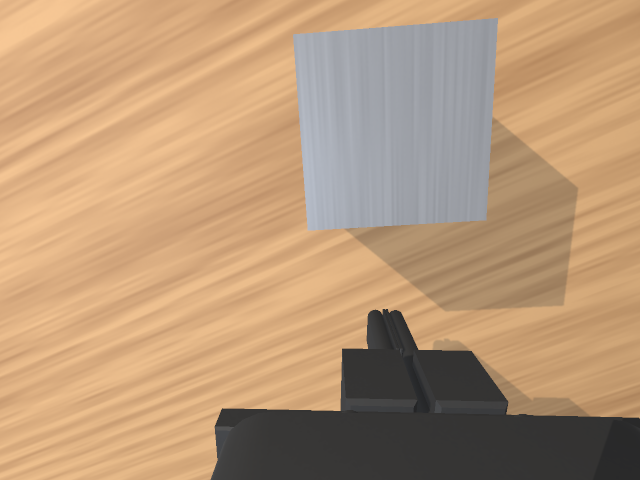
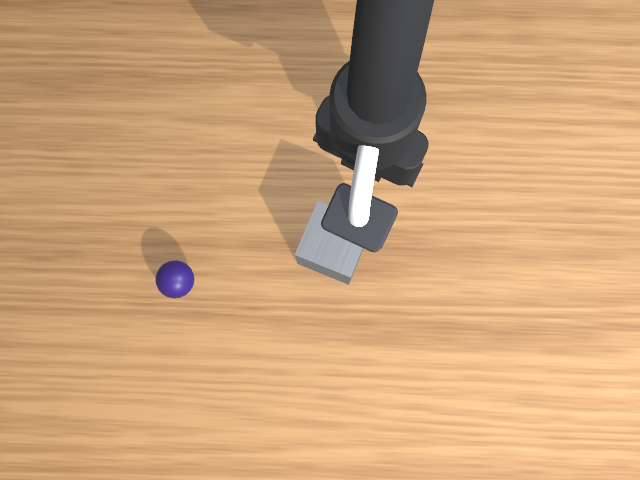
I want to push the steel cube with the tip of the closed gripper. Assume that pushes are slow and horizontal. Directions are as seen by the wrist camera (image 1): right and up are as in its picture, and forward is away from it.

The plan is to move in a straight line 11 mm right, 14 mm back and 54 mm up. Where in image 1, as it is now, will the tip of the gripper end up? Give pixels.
(425, 175)

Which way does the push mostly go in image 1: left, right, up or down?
up

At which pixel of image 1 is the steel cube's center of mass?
(380, 137)

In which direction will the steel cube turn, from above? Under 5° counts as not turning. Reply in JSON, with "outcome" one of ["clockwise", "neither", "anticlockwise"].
{"outcome": "anticlockwise"}

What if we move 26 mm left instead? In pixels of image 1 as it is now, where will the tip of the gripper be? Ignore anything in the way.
(314, 327)
